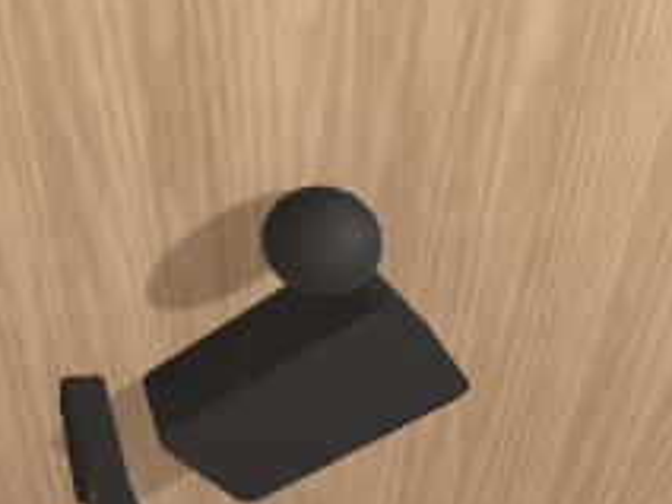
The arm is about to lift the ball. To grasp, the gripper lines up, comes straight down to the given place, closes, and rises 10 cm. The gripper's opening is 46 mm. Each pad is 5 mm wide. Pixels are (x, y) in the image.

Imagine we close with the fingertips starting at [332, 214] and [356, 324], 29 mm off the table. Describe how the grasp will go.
It slips out of the fingers as they lift.
